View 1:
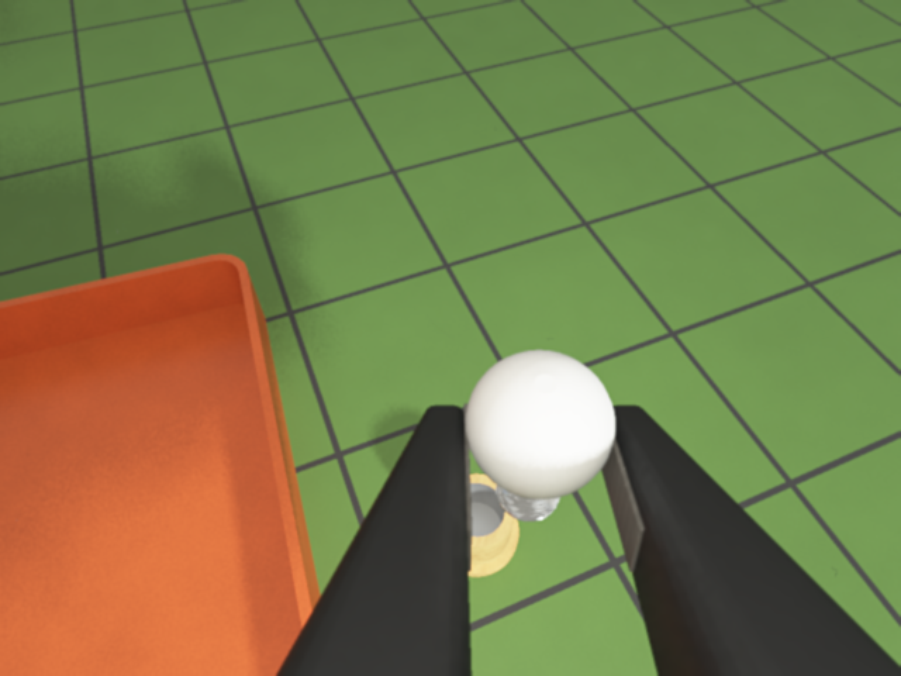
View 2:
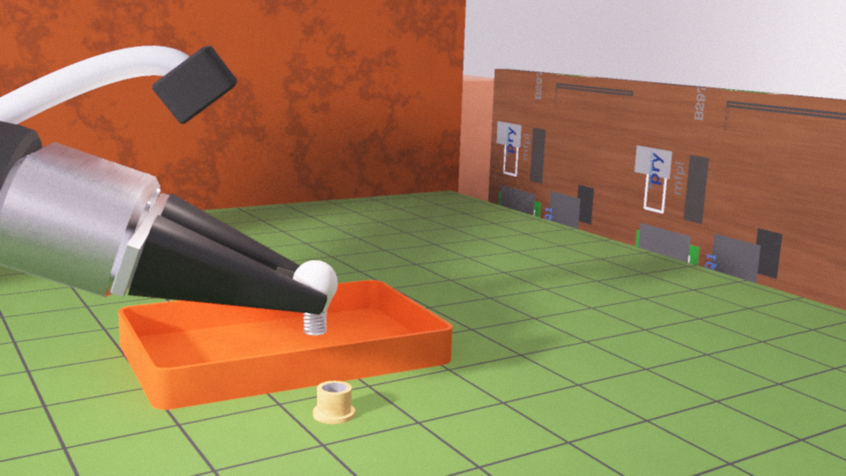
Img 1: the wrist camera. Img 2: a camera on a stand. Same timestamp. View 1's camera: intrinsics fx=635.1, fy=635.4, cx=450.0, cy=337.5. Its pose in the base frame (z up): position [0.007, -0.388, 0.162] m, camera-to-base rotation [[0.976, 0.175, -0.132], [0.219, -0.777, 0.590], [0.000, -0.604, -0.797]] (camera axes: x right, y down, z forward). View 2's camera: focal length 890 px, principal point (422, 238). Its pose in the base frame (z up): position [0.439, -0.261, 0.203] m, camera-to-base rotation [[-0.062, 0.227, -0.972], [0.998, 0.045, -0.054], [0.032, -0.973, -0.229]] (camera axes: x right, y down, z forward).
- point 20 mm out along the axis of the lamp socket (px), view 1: (480, 472)
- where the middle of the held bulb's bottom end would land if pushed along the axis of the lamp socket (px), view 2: (314, 394)
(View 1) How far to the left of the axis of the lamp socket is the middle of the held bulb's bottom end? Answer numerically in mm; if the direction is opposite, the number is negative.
-9.9
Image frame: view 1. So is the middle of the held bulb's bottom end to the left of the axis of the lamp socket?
no
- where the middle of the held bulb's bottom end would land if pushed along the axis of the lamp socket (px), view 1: (513, 553)
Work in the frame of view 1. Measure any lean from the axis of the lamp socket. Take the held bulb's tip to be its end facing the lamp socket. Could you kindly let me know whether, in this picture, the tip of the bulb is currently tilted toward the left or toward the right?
The tip is tilted toward the right.
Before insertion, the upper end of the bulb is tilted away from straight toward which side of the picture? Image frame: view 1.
Left
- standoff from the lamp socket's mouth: 34.1 mm
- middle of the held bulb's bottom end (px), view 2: (315, 332)
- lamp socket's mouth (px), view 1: (476, 509)
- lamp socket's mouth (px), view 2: (334, 387)
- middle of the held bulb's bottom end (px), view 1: (527, 492)
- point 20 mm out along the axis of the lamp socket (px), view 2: (334, 352)
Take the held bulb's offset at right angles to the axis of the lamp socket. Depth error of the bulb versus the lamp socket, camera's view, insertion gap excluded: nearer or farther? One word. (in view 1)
nearer
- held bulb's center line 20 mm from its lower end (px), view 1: (535, 441)
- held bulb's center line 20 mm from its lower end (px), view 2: (315, 294)
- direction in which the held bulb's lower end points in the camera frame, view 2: [-0.03, 0.98, 0.20]
